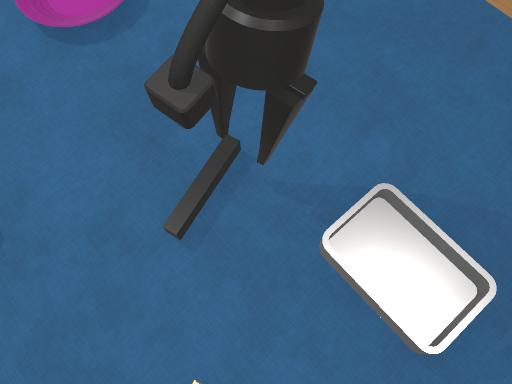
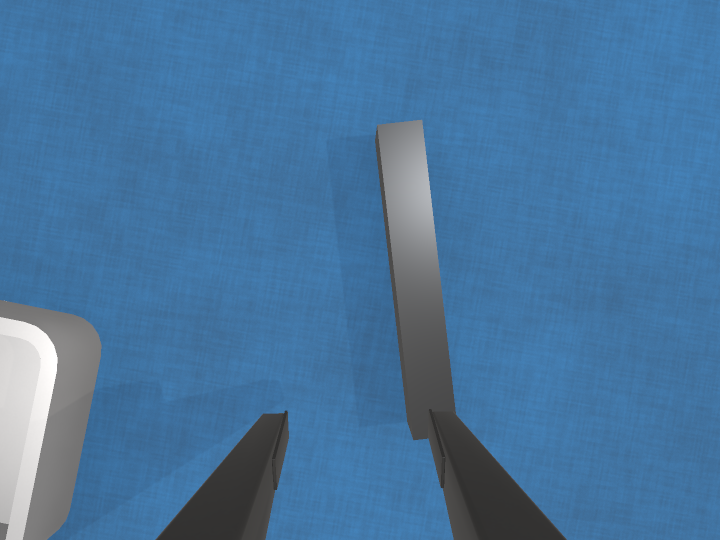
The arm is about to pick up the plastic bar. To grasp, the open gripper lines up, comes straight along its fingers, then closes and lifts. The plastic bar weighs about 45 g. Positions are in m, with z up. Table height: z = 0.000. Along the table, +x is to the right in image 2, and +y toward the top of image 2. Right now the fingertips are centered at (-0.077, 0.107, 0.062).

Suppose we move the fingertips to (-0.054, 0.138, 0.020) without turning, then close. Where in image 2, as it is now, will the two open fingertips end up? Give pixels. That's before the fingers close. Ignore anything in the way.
(363, 312) and (471, 311)

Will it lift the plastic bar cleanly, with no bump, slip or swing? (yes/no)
yes
